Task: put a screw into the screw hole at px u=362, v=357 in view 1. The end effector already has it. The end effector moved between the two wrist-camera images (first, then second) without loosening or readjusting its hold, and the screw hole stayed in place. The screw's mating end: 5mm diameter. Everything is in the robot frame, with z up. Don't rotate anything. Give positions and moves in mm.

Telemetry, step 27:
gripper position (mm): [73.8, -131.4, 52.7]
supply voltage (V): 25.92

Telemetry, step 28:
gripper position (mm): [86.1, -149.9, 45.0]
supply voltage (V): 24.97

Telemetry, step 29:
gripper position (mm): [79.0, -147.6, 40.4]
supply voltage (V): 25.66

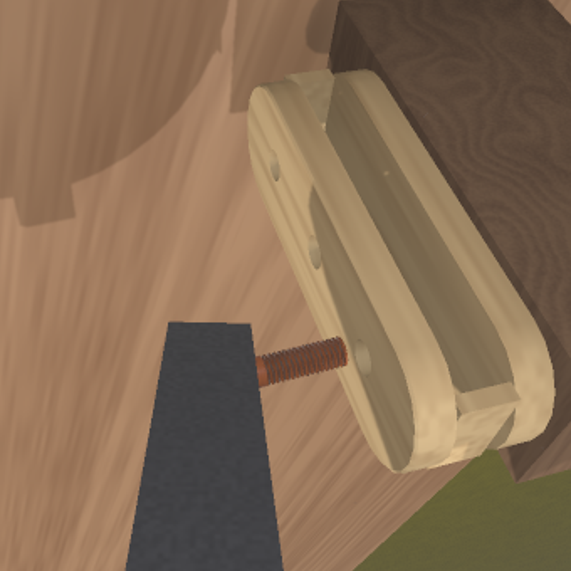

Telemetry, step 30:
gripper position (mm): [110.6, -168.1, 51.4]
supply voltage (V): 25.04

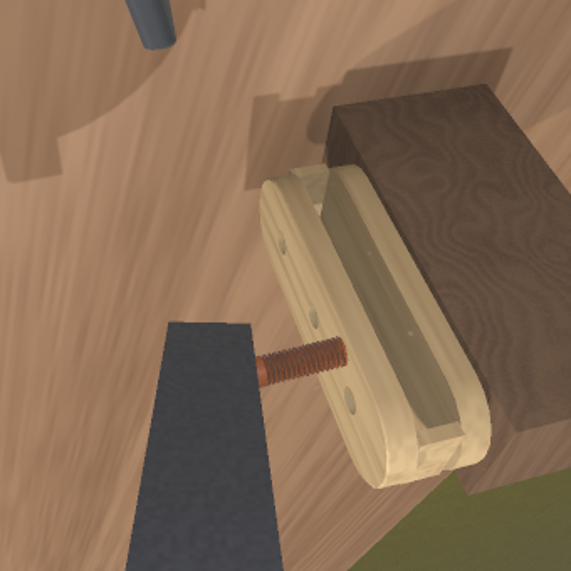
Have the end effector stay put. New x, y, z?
[110.6, -168.1, 51.4]
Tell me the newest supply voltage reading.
25.04 V
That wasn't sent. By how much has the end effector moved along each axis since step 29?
[31.6, -20.5, 11.0]
